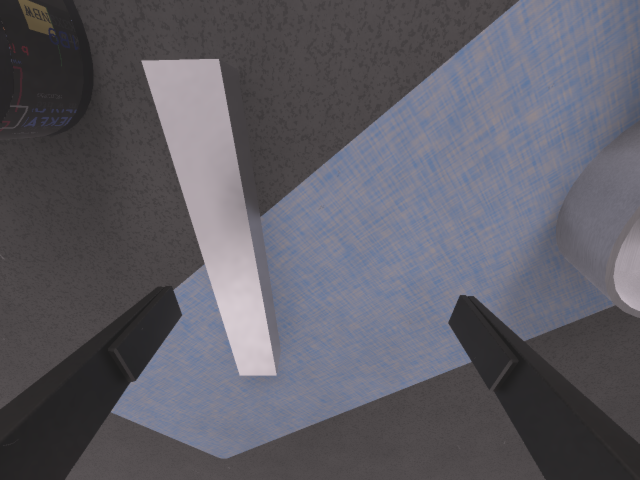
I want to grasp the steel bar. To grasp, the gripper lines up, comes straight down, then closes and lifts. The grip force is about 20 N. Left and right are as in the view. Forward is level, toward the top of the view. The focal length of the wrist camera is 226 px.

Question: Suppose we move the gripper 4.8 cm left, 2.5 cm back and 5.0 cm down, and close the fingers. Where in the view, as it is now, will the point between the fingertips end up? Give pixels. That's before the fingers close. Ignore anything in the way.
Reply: [242, 275]

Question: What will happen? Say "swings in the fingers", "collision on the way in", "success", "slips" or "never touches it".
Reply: success
